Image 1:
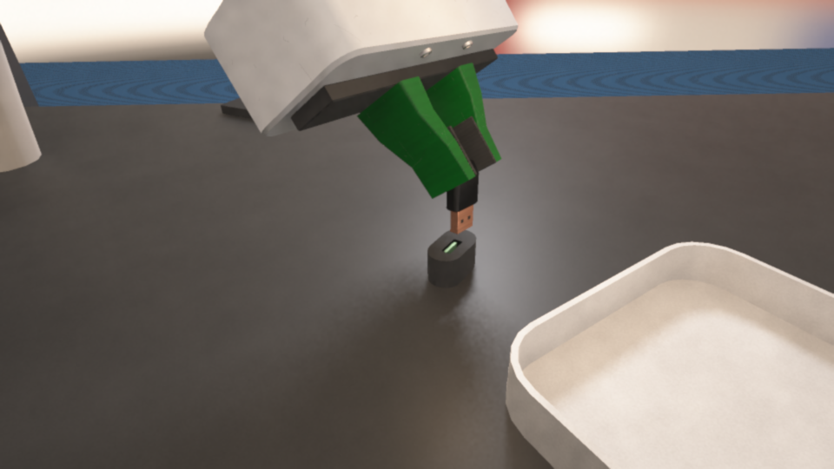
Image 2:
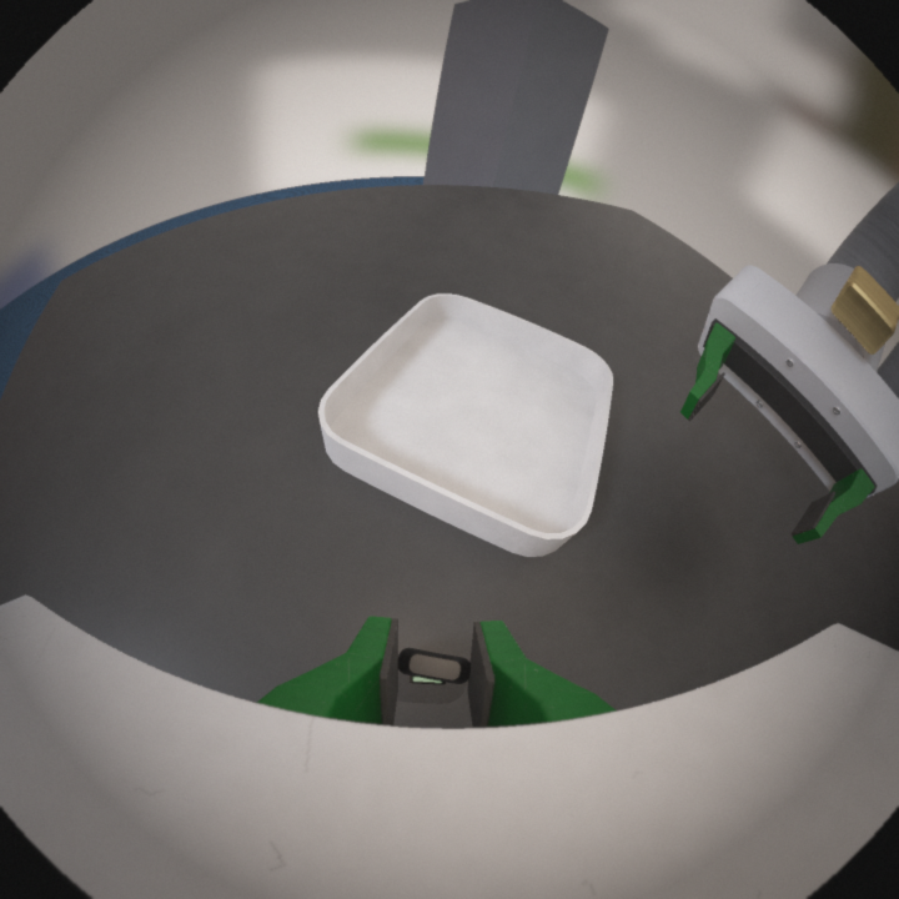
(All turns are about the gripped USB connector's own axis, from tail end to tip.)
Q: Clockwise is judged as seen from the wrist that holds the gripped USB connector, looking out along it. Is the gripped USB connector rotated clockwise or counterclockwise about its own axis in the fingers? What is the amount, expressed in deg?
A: Clockwise, 9.2 deg
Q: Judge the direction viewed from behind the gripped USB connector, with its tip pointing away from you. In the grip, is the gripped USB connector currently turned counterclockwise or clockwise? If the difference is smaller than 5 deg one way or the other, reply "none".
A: Clockwise
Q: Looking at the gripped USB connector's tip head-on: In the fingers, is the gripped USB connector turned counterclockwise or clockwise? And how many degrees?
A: Counterclockwise, 9.2 deg
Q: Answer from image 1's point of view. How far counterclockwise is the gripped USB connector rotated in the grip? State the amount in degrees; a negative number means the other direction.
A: -9.2
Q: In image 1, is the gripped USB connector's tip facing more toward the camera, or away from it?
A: Away
